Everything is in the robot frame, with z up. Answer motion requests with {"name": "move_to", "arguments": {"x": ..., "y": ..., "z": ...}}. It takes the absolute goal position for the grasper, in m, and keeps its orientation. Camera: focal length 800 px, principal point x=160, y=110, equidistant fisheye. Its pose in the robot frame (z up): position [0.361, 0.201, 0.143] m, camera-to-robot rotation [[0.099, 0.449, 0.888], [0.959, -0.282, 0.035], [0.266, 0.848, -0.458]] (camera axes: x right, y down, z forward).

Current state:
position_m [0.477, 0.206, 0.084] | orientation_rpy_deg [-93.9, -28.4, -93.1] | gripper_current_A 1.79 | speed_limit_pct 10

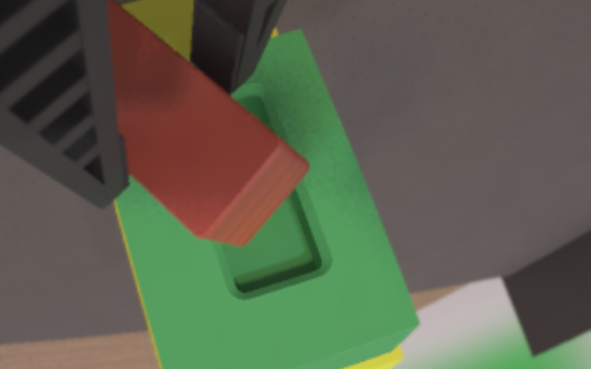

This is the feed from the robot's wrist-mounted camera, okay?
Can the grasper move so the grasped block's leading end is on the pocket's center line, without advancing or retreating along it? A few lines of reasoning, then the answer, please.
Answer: Now at [0.477, 0.206, 0.084]
Move by [0.000, 0.012, -0.001]
x: 0.477 + 0.000 = 0.477
y: 0.206 + 0.012 = 0.218
z: 0.084 - 0.001 = 0.083
=> {"name": "move_to", "arguments": {"x": 0.477, "y": 0.218, "z": 0.083}}
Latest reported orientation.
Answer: [-93.9, -28.4, -93.1]
